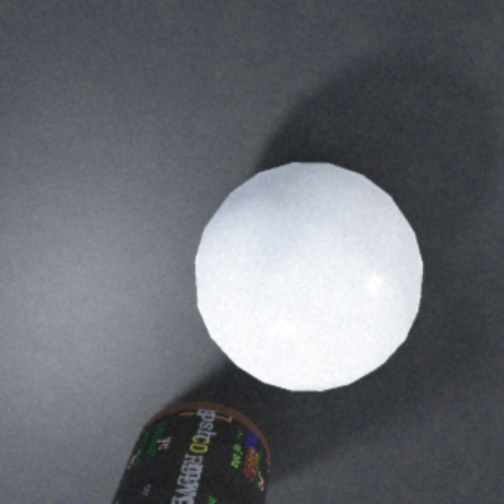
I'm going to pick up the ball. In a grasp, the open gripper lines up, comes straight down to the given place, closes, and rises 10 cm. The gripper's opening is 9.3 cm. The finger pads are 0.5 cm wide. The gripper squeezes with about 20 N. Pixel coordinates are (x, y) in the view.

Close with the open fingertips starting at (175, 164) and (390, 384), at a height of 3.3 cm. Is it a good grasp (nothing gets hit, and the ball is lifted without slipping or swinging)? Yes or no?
Yes
